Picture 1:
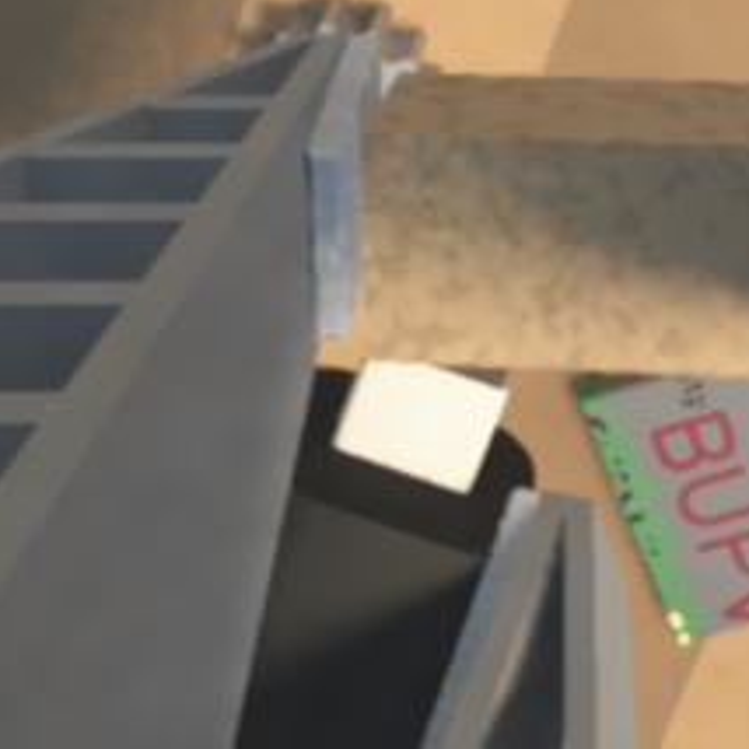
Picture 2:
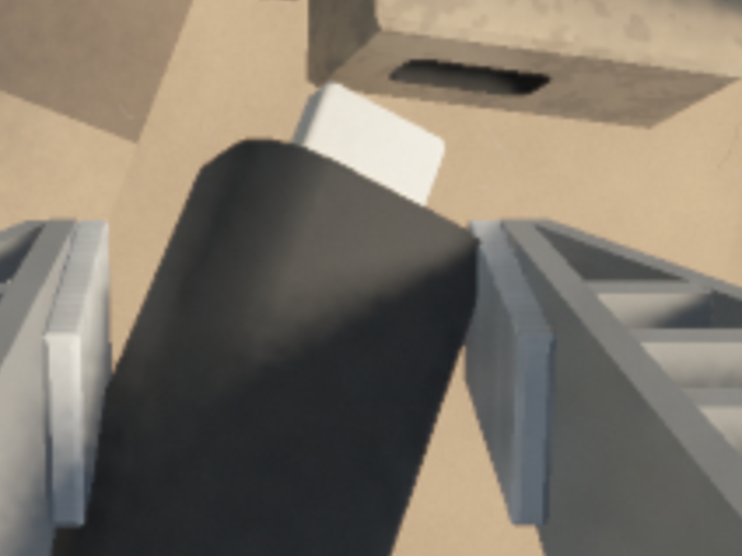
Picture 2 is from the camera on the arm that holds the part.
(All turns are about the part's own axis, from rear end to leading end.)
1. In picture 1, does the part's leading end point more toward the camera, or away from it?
toward

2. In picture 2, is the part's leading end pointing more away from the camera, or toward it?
away

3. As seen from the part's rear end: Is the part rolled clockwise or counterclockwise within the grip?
clockwise
